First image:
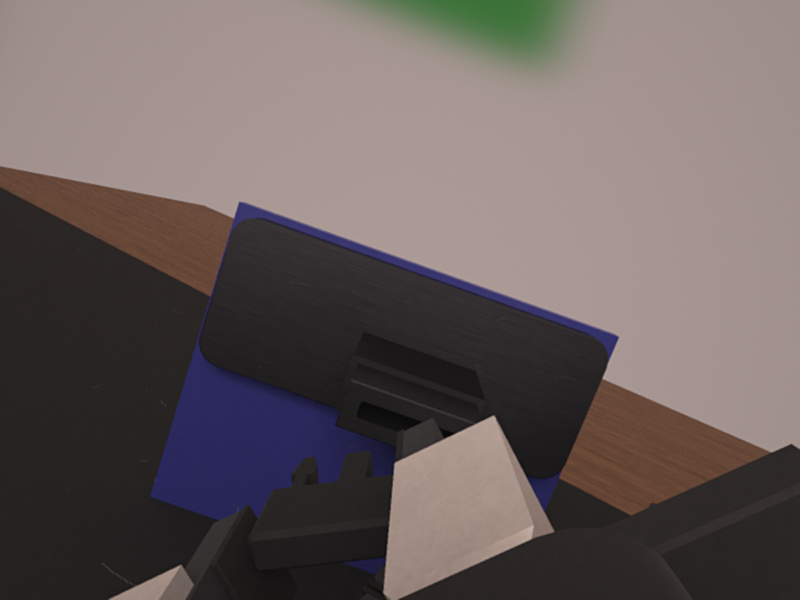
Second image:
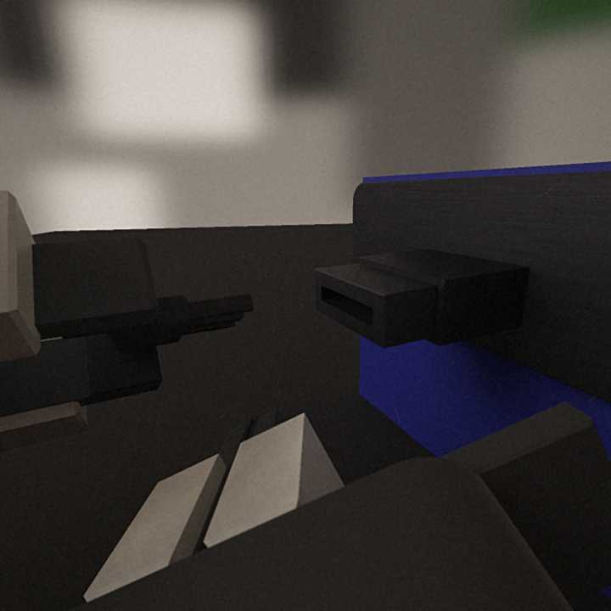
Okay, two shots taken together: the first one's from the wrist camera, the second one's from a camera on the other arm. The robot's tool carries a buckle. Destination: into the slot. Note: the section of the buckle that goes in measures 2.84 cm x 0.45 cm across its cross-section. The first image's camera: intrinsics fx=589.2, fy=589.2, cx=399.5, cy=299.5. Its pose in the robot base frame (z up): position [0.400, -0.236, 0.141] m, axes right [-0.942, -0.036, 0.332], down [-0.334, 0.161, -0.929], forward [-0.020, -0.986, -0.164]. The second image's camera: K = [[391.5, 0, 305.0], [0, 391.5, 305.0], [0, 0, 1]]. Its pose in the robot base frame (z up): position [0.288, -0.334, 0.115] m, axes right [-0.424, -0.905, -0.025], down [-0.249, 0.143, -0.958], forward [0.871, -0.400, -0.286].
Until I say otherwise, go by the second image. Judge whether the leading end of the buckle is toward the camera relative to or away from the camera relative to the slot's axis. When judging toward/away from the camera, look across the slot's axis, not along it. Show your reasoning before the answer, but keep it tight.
The second image: leading end at [241, 311], slot at [344, 303]
The first image: leading end at [359, 460], slot at [408, 426]
Let g be the gap along the axis, d the offset away from the second image's camera, and s the offset downward in the second image
s ≈ -2.4 mm
In the second image it looks 29.3 mm out along the axis: 0.87 g + 0.49 d + 0.01 s = 29.3
In the first image it looks -10.5 mm across the axis (right is positive): -1.0 d + 0.03 s = -10.5
Solving: g = 27.8 mm, d = 10.4 mm
=> Away
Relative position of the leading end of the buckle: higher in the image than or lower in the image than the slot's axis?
Higher
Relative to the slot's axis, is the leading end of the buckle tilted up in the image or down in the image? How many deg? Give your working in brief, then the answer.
Leading end at [241, 311]
20 mm back along its center line: [168, 323]
If it were straight, that would be at [168, 322]
The difference has a component of 0.2 px down in the image
At about 3.76 px/mm, that's 0.2 / 3.76 = 0.1 mm
Its back end leans asin(0.1 / 20) = 0° that way
=> 0°
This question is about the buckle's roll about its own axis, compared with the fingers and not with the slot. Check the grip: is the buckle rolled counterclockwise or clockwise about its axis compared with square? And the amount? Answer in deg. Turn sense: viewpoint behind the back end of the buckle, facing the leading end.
Clockwise, 19°
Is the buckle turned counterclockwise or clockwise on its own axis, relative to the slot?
Counterclockwise
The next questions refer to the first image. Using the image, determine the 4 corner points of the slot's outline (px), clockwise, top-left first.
[361, 400], [461, 435], [454, 451], [355, 417]
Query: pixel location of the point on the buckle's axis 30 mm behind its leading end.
[343, 533]
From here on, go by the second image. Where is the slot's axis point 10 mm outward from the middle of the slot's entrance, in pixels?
[313, 308]
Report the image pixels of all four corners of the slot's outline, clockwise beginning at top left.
[321, 284], [373, 307], [372, 326], [321, 300]
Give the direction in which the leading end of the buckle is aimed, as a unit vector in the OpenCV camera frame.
[0.90, -0.15, 0.41]
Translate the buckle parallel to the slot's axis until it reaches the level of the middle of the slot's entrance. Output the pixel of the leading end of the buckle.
[326, 298]
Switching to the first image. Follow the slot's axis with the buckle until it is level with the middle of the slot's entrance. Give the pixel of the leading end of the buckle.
[370, 416]
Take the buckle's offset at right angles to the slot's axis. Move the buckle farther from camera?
Yes
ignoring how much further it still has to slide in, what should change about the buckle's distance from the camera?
make it farther
